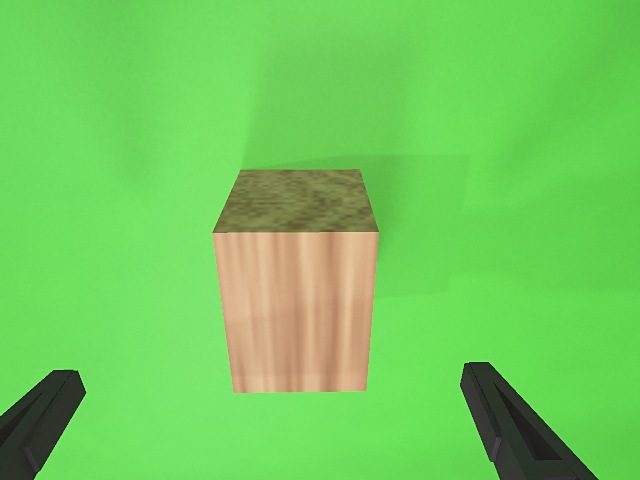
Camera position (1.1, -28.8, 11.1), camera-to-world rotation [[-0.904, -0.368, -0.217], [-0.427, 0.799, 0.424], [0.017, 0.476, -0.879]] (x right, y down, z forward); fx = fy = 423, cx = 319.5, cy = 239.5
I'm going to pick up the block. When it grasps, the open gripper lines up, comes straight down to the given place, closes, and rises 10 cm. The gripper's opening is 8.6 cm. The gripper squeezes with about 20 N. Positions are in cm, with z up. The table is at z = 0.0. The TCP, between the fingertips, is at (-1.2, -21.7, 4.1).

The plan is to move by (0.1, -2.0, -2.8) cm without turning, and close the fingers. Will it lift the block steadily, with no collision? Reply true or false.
true
